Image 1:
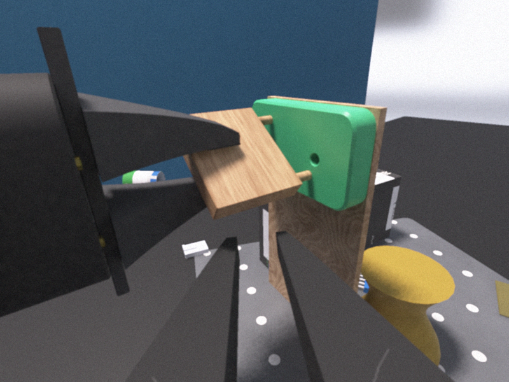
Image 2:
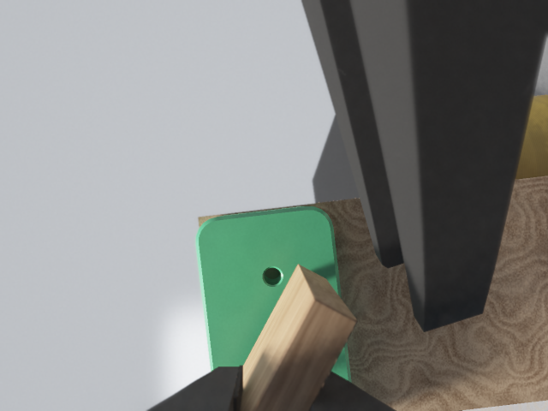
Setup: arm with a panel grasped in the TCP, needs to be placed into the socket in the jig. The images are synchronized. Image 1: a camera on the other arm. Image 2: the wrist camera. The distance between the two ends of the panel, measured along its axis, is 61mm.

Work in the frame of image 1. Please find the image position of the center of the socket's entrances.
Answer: (288, 150)

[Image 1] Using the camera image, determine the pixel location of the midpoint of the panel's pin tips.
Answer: (289, 145)

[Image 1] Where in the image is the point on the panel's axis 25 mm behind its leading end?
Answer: (253, 152)

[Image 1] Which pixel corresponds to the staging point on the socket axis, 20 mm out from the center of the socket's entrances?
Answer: (260, 156)

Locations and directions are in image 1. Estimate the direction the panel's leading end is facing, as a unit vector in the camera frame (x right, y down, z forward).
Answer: [0.84, -0.24, 0.48]

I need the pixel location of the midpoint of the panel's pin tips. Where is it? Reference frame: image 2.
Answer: (270, 336)

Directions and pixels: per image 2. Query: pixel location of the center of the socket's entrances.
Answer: (279, 337)

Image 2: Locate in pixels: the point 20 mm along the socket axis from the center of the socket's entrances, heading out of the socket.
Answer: (281, 359)

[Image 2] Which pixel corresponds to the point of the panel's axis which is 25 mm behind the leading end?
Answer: (270, 363)

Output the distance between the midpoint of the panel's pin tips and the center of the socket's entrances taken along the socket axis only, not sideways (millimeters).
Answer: 0.2 mm

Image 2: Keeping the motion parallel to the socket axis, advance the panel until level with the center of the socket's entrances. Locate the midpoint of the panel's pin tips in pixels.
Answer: (270, 335)

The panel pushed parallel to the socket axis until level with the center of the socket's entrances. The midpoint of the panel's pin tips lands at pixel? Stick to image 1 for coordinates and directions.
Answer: (289, 145)

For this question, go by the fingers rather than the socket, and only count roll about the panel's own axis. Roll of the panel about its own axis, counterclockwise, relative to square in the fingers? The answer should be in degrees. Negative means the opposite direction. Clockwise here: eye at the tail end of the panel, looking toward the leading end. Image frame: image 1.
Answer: -28

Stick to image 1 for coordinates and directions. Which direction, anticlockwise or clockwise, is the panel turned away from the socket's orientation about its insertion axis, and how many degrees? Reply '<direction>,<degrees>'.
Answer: clockwise,35

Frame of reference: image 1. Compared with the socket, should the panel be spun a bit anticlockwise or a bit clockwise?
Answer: anticlockwise

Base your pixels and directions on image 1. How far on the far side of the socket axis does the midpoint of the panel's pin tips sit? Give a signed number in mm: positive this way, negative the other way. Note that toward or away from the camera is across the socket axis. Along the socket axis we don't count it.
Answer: -2.1

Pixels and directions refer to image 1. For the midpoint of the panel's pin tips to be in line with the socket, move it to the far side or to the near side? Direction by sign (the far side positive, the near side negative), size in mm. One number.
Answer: +2.1

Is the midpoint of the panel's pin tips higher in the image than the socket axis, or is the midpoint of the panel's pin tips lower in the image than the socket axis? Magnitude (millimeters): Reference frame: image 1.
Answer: Higher, 2.7 mm

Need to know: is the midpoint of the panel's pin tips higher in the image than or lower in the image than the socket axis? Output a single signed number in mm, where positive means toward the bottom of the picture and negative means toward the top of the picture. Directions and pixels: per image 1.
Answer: -2.7
